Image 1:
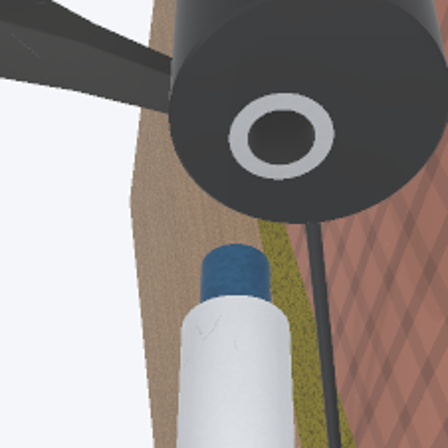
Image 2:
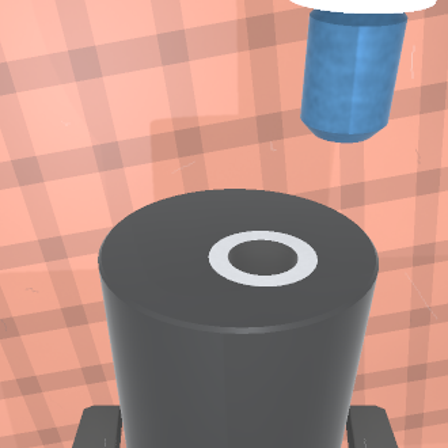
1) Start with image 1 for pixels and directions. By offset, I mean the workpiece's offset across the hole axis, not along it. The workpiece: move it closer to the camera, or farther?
Closer
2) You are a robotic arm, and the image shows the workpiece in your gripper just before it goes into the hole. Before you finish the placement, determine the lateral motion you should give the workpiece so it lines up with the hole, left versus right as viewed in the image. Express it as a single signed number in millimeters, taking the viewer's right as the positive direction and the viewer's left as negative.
+7.6 mm
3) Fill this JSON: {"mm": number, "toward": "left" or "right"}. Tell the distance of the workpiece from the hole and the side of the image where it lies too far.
{"mm": 7.6, "toward": "left"}
